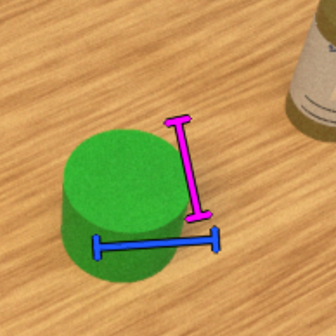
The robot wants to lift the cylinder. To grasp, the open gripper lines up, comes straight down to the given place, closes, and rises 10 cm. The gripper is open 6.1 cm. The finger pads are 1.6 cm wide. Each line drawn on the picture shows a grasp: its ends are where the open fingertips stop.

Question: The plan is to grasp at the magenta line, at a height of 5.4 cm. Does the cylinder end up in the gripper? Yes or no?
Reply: No
